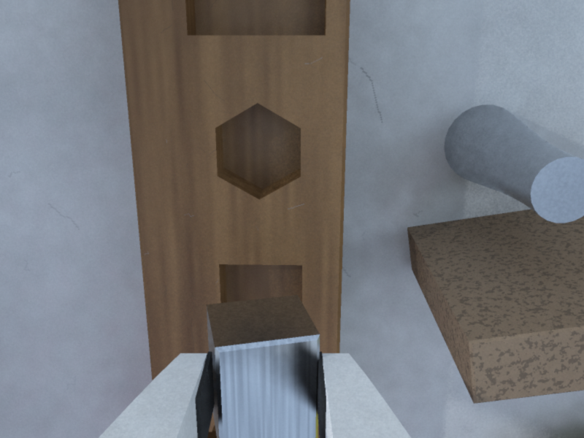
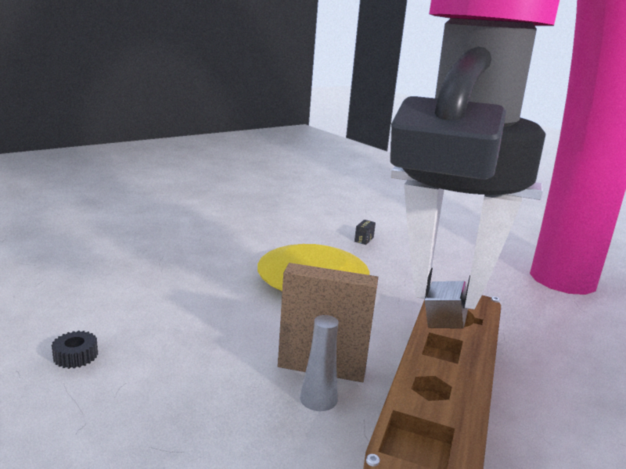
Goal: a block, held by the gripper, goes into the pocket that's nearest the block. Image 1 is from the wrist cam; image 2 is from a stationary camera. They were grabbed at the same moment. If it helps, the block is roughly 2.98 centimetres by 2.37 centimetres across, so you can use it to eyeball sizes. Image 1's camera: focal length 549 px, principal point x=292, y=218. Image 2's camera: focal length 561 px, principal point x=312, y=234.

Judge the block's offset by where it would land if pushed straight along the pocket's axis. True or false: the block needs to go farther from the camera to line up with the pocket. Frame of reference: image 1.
True

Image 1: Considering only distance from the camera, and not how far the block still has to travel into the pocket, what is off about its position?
It is too close to the camera

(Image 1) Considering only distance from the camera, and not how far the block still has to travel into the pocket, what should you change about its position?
Move it farther from the camera

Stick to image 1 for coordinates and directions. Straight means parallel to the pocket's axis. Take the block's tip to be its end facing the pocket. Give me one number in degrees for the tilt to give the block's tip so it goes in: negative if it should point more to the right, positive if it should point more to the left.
-15°

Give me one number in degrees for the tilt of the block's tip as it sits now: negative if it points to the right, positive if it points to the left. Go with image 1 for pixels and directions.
+15°

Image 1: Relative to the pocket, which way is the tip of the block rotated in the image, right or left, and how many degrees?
Left, 15 degrees
